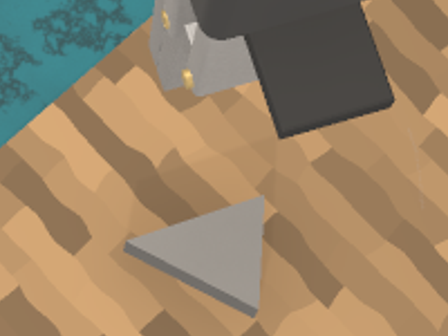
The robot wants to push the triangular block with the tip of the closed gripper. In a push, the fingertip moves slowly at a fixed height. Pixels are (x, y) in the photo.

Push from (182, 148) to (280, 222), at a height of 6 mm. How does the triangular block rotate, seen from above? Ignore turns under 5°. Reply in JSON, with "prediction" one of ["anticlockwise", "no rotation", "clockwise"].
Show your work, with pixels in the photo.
In the photo, it goes mostly right.
The center of mass is at (214, 253).
The push's line passes above the center of mass.
Pushing right, above the center of mass, turns it clockwise.
Answer: {"prediction": "clockwise"}
